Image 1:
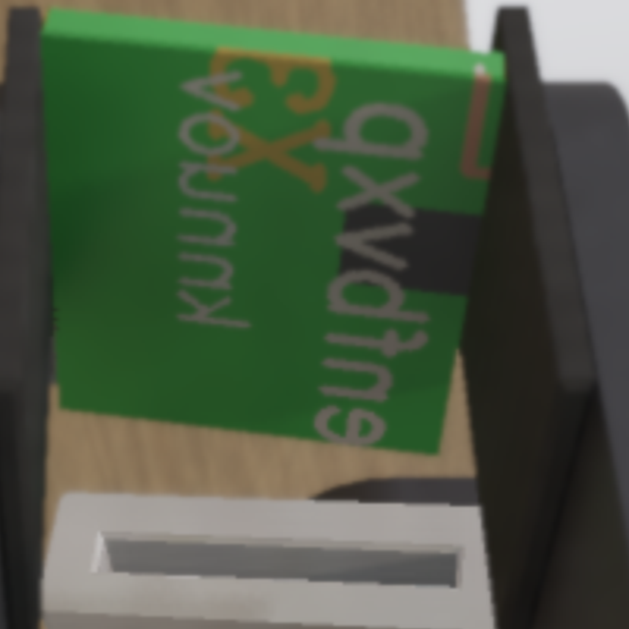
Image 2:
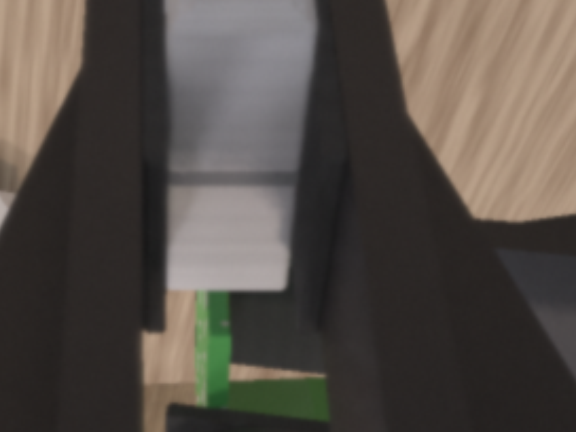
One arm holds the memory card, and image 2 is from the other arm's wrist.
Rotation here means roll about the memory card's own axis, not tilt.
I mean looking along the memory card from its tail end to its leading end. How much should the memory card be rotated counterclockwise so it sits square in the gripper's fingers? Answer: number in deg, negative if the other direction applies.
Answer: 9
